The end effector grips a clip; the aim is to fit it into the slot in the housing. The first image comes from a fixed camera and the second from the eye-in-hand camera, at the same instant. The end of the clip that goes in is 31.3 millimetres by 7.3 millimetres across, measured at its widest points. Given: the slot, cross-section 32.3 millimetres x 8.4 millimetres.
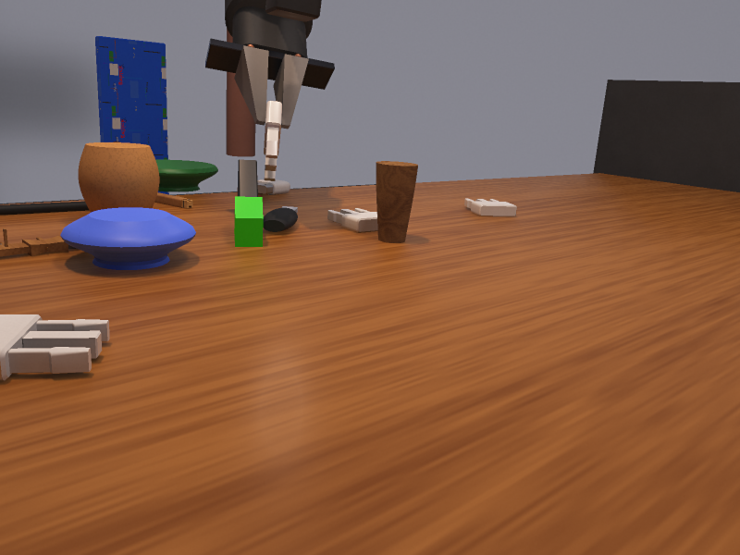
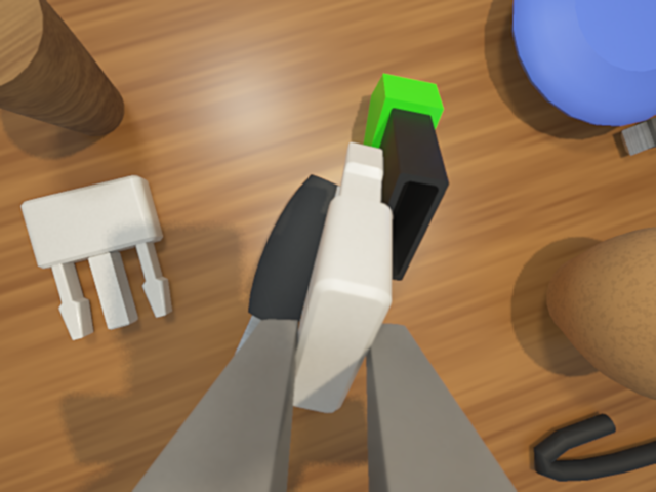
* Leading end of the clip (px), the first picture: [270, 168]
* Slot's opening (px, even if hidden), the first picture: [246, 177]
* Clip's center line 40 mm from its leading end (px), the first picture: [273, 121]
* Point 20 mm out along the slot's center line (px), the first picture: [246, 153]
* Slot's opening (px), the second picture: [401, 233]
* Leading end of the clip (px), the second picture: [350, 199]
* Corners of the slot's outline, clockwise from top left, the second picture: [405, 179], [440, 186], [397, 276], [369, 272]
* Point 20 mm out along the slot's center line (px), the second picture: [408, 297]
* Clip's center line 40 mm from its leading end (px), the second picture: [331, 345]
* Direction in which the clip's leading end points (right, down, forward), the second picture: [0.12, -0.67, 0.73]
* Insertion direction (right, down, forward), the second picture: [0.05, -0.71, 0.70]
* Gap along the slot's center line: 1.0 mm
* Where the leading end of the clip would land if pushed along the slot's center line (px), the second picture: [350, 196]
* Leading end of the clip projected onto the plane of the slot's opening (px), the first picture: [270, 169]

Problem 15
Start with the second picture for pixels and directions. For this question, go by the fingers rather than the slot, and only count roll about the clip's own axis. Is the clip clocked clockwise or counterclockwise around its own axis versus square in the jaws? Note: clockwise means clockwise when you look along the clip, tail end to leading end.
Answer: Clockwise

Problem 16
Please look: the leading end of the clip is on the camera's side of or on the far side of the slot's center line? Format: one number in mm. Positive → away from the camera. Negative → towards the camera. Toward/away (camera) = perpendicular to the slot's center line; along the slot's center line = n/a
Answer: -13.0

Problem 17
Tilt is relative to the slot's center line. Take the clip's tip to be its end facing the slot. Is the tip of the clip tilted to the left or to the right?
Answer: The tip is tilted to the right.

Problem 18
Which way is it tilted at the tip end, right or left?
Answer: right

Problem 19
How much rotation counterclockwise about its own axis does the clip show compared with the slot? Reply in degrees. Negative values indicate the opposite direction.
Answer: -1

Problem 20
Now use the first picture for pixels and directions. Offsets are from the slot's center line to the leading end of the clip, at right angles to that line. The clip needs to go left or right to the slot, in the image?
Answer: Left

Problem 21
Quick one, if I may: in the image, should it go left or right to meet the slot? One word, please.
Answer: left
